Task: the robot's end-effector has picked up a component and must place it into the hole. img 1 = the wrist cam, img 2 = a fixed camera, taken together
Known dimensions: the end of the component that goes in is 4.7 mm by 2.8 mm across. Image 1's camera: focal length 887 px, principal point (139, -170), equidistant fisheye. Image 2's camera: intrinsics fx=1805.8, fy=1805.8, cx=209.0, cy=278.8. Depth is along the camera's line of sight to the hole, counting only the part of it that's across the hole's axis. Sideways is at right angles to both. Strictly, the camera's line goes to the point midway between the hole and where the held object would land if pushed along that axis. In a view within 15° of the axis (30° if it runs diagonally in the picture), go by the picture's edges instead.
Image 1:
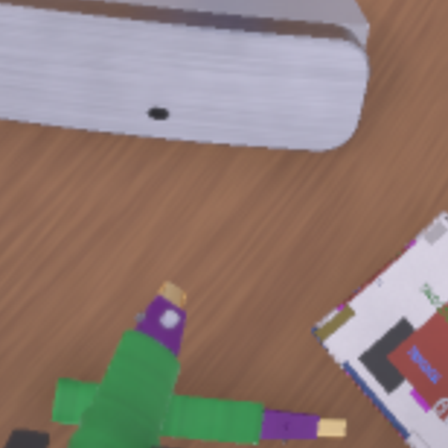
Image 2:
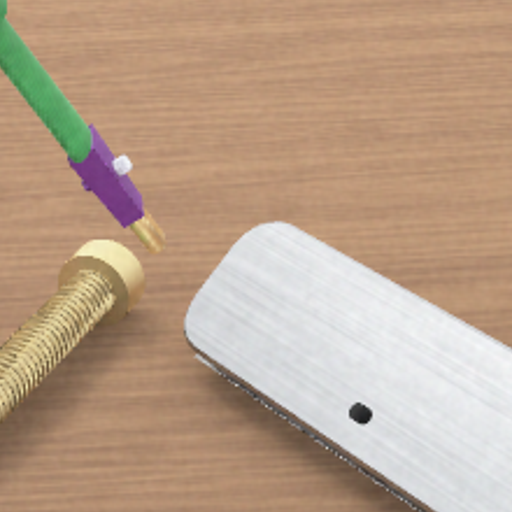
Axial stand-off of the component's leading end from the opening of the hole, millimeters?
61.3 mm

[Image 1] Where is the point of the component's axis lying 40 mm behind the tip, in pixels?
(122, 426)

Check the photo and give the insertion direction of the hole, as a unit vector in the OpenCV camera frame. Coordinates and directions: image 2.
[0.54, 0.49, 0.69]

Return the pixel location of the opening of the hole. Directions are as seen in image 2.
(360, 413)

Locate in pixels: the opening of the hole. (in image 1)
(158, 113)

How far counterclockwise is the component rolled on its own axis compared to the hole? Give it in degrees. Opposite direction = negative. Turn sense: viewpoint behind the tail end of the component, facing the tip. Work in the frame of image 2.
-28

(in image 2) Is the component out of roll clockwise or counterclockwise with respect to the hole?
clockwise

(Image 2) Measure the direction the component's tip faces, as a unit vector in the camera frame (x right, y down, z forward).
[0.52, 0.69, 0.51]

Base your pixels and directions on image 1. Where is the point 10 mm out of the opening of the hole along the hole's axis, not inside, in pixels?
(158, 135)

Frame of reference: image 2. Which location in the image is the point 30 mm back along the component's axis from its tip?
(36, 86)

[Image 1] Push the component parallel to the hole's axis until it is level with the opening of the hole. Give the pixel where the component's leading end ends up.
(172, 121)

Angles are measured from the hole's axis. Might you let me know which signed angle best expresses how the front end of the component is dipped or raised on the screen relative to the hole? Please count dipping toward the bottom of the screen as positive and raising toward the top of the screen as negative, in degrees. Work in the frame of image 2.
+9°

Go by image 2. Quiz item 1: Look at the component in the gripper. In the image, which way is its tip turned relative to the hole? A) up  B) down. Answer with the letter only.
B

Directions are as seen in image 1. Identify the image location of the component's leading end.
(173, 292)

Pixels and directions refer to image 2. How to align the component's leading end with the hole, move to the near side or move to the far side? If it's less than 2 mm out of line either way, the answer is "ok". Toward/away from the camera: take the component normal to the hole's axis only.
far side

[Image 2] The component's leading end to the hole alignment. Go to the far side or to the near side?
far side

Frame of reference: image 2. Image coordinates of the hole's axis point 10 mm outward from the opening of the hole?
(330, 386)

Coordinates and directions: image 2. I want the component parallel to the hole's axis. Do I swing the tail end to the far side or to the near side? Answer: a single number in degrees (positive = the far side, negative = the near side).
-12

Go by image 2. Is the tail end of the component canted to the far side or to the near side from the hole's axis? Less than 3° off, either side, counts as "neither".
far side

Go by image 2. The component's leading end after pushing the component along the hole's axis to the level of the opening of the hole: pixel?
(367, 430)

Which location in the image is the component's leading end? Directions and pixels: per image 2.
(157, 244)

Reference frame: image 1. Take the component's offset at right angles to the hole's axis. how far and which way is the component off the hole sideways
3.1 mm right

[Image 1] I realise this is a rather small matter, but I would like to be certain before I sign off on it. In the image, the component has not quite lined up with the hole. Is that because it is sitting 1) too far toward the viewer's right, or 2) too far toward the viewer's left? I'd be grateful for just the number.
1
